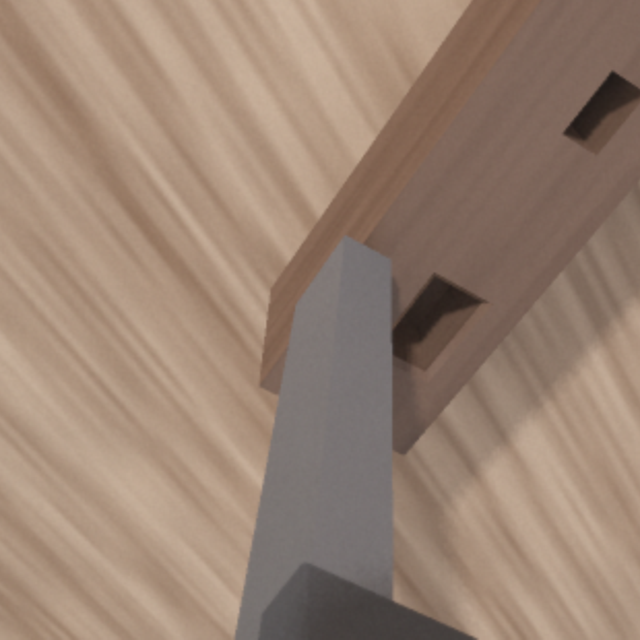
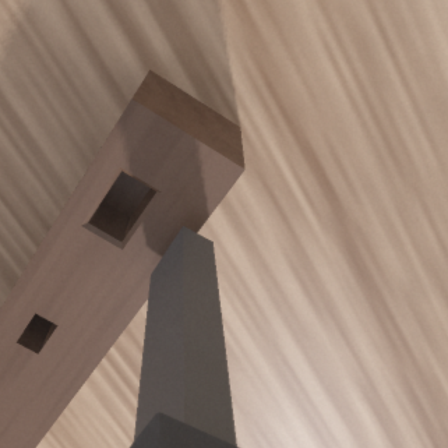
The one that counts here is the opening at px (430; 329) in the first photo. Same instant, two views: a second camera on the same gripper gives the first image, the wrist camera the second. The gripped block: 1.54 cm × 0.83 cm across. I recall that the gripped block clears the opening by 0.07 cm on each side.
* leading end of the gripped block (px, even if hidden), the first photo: (343, 279)
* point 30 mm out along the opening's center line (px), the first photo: (460, 469)
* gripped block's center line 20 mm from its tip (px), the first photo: (334, 364)
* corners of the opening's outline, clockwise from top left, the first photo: (435, 279), (483, 306), (426, 376), (378, 352)
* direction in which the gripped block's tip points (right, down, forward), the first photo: [0.05, -0.41, 0.91]
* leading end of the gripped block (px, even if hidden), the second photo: (181, 256)
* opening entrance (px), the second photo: (120, 209)
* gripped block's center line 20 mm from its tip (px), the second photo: (181, 309)
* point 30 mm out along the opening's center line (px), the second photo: (90, 287)
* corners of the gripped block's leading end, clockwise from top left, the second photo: (184, 228), (207, 241), (178, 283), (156, 271)
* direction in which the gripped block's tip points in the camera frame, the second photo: [-0.02, -0.30, 0.95]
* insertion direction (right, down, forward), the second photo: [0.06, -0.33, 0.94]
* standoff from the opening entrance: 1.8 mm
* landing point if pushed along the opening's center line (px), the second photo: (182, 252)
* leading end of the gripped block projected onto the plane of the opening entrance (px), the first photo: (342, 273)

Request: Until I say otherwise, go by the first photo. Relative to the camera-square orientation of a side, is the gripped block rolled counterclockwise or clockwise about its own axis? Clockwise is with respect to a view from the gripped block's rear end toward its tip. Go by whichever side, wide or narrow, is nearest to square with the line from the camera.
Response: clockwise

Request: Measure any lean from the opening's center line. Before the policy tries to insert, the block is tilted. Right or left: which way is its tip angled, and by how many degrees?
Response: Right, 5 degrees

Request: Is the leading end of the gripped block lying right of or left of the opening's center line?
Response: left

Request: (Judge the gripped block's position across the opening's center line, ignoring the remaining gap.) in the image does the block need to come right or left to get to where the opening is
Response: right

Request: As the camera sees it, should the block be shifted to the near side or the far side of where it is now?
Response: the far side

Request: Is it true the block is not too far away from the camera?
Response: Yes

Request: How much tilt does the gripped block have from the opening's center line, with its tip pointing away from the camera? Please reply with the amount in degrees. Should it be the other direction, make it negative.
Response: -1
